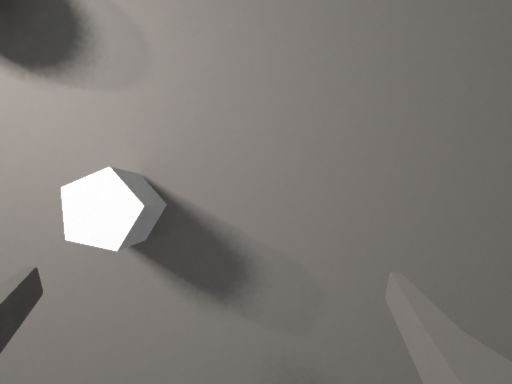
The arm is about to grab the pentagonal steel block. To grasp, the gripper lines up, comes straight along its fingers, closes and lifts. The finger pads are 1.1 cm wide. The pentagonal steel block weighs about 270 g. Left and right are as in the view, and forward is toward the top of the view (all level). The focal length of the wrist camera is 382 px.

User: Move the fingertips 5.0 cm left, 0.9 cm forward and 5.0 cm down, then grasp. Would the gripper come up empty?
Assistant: No
